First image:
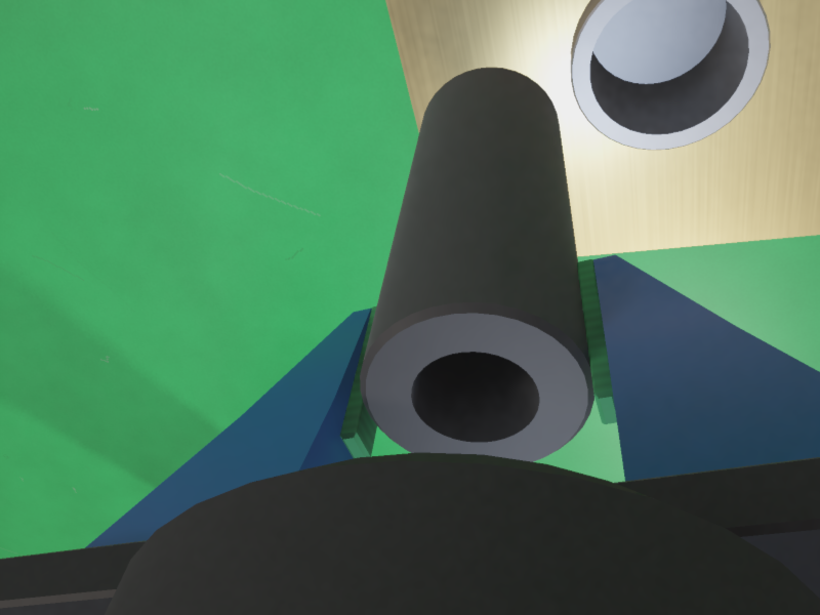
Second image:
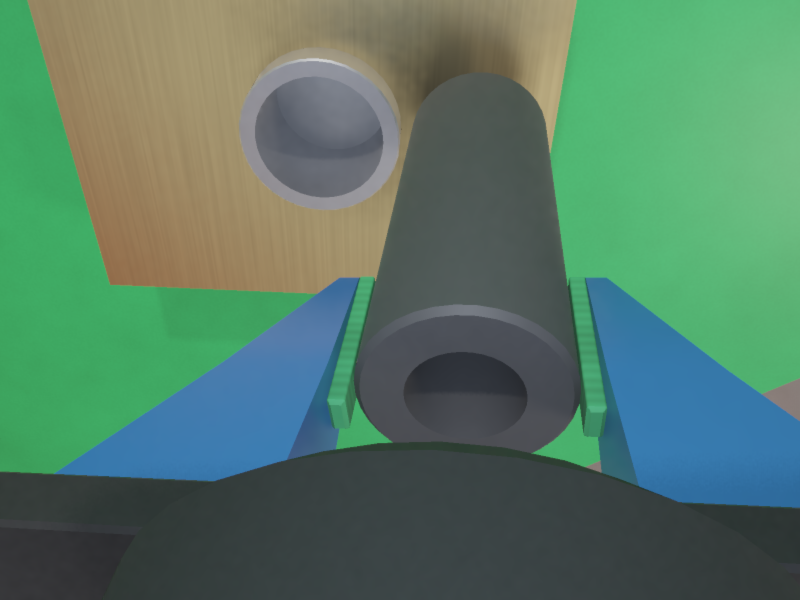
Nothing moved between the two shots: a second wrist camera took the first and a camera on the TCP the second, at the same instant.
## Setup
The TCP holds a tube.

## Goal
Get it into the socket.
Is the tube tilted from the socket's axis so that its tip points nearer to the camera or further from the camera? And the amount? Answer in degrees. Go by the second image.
nearer, 1.3°

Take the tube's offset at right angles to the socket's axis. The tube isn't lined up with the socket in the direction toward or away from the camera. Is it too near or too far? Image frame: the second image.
Too near

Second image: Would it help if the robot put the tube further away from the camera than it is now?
Yes

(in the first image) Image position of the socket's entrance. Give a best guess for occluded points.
(666,65)

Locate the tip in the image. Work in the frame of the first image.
(489,135)

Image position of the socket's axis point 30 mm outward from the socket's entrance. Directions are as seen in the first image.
(684,133)

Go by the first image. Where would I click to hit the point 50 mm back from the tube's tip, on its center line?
(481,275)

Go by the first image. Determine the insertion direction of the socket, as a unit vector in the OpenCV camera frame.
[0.18, -0.64, 0.75]

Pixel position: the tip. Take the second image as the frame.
(478,138)

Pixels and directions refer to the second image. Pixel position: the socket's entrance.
(319,140)

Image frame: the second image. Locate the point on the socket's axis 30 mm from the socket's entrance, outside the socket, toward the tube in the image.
(298,205)

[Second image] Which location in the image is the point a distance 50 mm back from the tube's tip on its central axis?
(471,275)

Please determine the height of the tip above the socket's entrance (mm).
8.2 mm

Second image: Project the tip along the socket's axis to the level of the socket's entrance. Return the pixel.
(476,123)

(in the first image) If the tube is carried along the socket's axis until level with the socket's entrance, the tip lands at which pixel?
(493,118)

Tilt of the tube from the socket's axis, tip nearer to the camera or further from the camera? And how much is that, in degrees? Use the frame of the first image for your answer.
further, 1.4°

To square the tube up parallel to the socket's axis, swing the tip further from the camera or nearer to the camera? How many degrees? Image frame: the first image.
nearer, 1.4°
